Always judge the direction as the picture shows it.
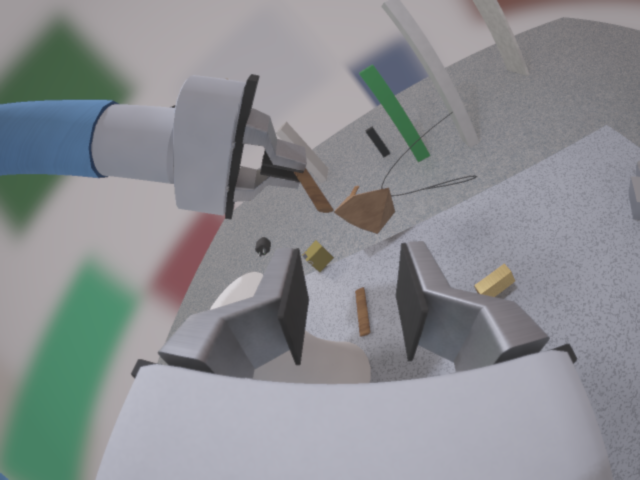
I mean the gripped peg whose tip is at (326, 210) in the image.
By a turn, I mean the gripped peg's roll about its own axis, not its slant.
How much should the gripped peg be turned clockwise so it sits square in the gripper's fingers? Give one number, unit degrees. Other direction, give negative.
-11.0

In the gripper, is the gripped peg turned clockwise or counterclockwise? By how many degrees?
11.0° clockwise
